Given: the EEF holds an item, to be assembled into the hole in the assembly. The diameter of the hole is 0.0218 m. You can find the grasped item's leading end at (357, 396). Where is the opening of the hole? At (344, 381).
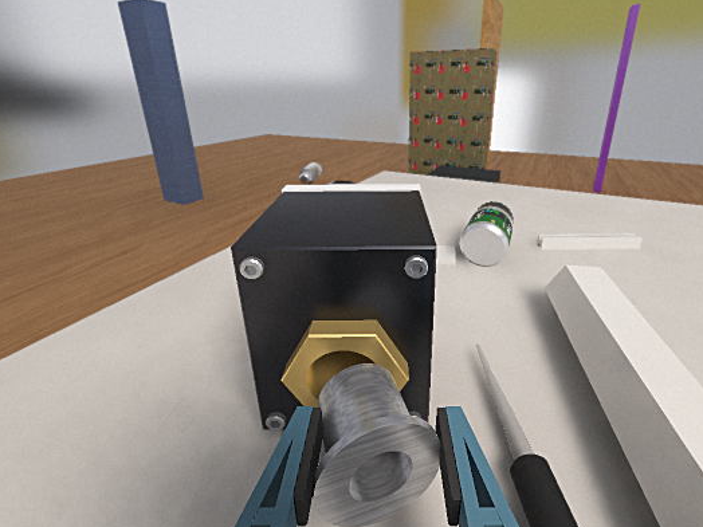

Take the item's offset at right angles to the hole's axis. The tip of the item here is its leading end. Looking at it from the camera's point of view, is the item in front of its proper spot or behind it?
front
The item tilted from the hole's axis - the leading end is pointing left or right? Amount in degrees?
left, 18°
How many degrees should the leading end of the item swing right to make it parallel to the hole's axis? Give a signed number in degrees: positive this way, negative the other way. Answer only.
18
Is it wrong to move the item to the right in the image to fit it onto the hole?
Yes
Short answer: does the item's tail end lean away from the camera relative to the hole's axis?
no
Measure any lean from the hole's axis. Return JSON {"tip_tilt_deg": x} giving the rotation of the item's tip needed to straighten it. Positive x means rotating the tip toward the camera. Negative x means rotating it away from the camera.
{"tip_tilt_deg": 3}
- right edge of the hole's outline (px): (382, 384)
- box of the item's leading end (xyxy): [317, 363, 394, 427]
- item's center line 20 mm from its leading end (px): (380, 471)
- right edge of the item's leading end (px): (394, 389)
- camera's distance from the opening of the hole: 11.0 cm
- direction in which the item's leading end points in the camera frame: [-0.31, -0.30, 0.90]
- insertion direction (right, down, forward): [0.00, -0.33, 0.94]
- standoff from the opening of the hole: 6.0 mm
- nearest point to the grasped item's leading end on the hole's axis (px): (342, 399)
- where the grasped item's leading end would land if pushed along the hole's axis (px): (359, 378)
